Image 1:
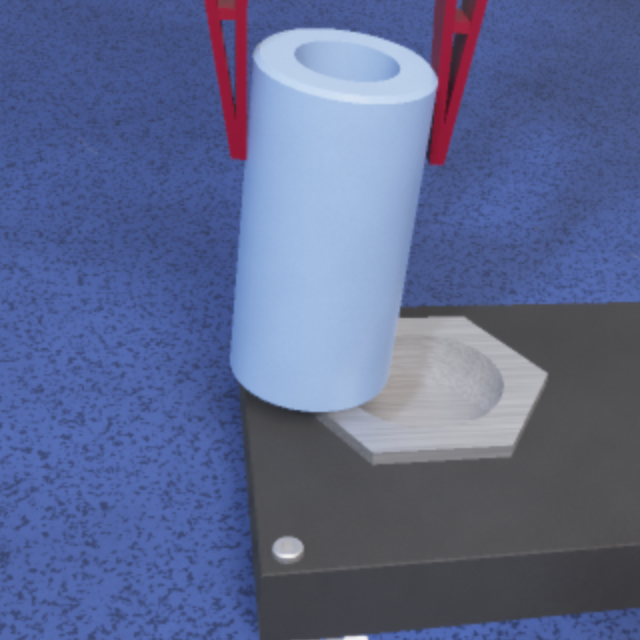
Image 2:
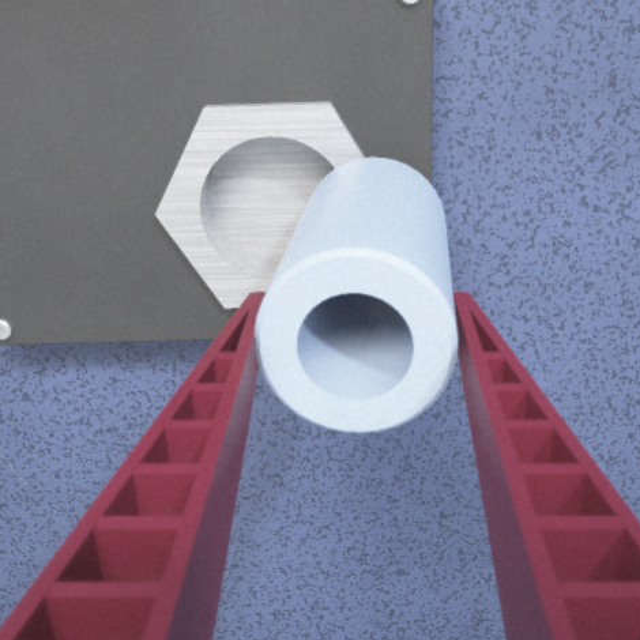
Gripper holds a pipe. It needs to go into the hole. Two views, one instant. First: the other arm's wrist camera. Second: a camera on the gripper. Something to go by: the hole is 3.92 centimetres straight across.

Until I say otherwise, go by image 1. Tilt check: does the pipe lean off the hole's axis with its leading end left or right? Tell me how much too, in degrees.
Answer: Left, 4 degrees
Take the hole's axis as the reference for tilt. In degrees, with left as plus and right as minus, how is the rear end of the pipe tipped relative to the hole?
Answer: -4°
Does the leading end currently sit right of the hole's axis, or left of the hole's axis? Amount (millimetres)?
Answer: Left, 26.4 mm
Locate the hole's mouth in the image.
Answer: (422, 378)
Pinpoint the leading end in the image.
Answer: (310, 363)
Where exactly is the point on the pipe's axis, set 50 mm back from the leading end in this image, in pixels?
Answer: (334, 171)
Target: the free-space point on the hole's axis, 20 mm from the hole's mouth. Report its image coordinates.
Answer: (429, 307)
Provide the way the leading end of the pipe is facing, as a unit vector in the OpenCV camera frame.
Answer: [-0.20, 0.82, 0.53]
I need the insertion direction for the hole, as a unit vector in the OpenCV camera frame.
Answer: [-0.13, 0.84, 0.53]
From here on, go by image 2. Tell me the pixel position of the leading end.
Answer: (374, 227)
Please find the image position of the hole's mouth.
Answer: (274, 211)
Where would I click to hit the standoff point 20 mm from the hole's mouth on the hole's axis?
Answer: (267, 236)
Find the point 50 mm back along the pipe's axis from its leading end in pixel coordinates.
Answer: (363, 297)
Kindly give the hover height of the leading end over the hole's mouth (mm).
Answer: 2.3 mm
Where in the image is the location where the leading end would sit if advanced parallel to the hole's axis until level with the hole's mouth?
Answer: (374, 225)
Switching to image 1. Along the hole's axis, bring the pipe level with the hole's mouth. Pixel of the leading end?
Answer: (310, 371)
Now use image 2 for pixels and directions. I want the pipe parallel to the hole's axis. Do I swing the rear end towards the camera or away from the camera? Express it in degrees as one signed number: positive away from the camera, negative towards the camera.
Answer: 1
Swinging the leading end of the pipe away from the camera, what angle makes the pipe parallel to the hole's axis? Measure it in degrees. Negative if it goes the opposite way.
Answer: -1
